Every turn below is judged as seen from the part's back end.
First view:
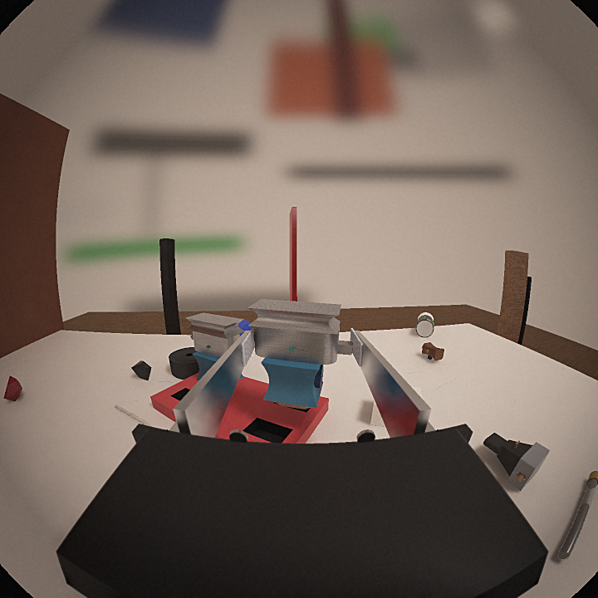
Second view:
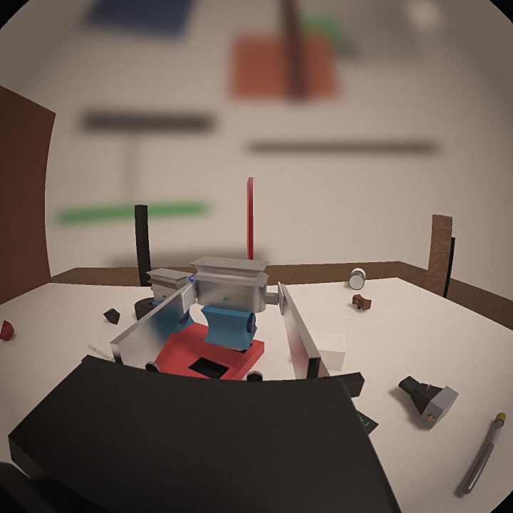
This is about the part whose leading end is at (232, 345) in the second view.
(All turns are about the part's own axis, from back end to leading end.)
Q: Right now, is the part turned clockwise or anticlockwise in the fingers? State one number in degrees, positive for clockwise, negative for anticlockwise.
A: 12
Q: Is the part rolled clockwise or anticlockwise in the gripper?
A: clockwise
